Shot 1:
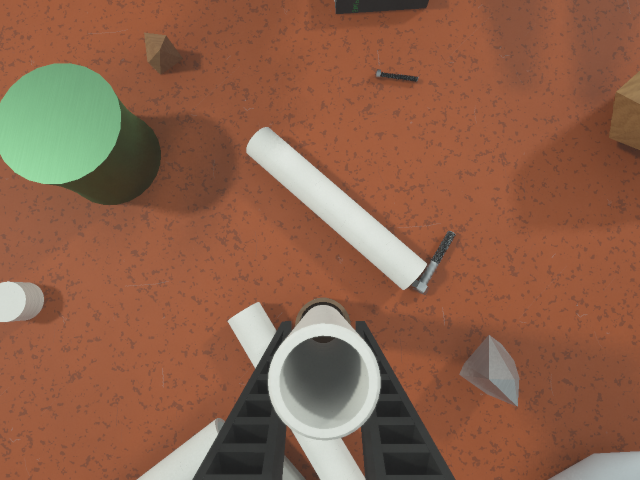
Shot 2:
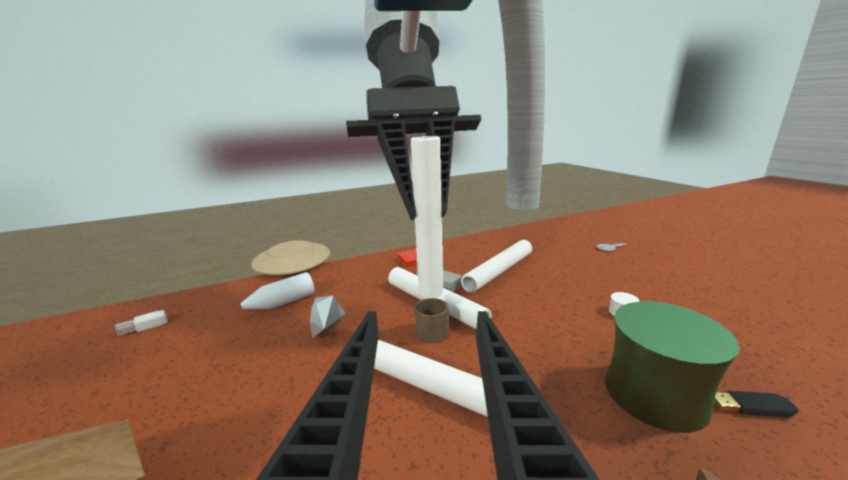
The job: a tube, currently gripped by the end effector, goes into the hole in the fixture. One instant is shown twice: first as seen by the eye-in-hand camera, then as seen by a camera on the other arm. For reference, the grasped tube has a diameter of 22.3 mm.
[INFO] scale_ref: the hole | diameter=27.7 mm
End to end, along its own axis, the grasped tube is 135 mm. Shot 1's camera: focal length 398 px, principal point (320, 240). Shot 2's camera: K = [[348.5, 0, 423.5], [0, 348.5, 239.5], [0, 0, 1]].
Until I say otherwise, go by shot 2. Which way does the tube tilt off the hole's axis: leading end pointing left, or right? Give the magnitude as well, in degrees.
0 degrees

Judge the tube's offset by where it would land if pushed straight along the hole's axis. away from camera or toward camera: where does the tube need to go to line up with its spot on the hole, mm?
away from camera, 1.3 mm

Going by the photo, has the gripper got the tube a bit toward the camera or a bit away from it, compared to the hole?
A bit toward the camera, 1.3 mm.
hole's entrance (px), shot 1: (322, 326)
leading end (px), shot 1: (323, 326)
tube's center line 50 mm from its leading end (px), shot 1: (323, 336)
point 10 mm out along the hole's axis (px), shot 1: (322, 327)
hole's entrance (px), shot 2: (431, 306)
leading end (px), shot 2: (431, 291)
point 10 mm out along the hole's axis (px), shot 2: (431, 297)
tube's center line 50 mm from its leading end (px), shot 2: (429, 240)
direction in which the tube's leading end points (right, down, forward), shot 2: [0.04, 0.93, 0.37]
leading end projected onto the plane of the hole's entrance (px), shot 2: (431, 307)
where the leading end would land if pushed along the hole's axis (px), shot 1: (323, 323)
